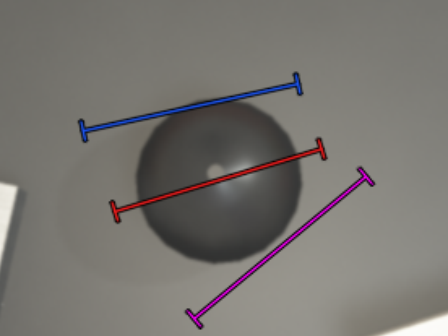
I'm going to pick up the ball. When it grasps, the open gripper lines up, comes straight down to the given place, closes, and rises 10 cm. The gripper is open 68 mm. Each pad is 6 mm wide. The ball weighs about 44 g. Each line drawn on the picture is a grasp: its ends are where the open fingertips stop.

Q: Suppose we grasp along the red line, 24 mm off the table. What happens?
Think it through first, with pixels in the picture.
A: Open fingertips: (115, 211) and (321, 149)
Way in: clear.
The fingers overlap it by 28 mm from their tips.
Width at the pads: 52 mm
Once gripped, the pads press on it head-on.
Weight: about 44 g
Center of mass: (219, 180), 0 mm horizontally from the middle of where it's gripped
The pads can hold that.
Answer: It's held firmly, and lifts cleanly.
